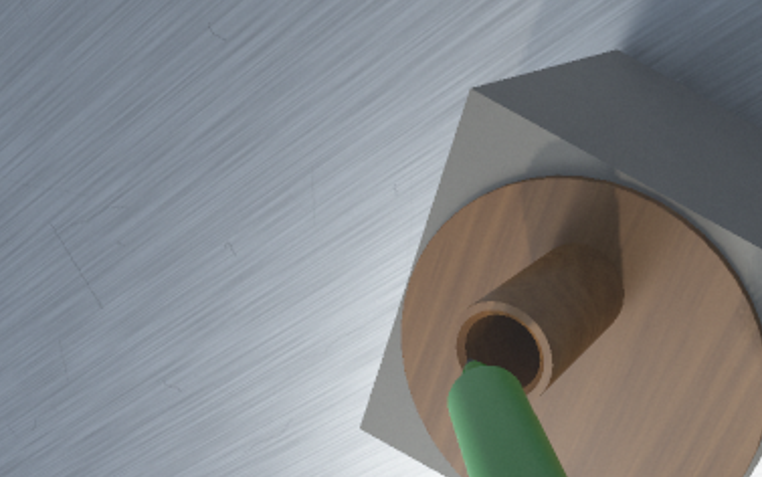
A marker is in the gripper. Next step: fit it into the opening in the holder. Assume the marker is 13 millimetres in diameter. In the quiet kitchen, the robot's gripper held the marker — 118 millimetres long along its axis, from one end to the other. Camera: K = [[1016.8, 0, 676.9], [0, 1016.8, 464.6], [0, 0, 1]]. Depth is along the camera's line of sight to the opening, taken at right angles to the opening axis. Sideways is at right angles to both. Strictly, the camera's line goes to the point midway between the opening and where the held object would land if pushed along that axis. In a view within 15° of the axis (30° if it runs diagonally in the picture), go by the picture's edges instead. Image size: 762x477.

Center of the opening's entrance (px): (499, 355)
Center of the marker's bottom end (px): (470, 361)
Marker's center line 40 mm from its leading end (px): (504, 446)
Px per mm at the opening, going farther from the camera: 4.3
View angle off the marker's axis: 20°
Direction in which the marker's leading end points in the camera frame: [-0.31, -0.41, 0.86]
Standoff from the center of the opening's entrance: 7.9 mm
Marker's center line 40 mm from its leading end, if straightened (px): (356, 452)
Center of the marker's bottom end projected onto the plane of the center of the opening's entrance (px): (488, 347)

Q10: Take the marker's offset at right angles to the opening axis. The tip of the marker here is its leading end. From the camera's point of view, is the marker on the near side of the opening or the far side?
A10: The far side.

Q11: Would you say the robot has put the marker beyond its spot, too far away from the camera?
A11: Yes

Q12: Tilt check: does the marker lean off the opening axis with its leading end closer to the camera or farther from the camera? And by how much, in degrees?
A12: Farther, 27°

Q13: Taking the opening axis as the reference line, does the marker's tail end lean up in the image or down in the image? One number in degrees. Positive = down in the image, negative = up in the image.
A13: 20

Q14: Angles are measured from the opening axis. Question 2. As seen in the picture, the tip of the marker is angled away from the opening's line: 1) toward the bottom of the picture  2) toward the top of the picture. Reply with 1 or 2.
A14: 2
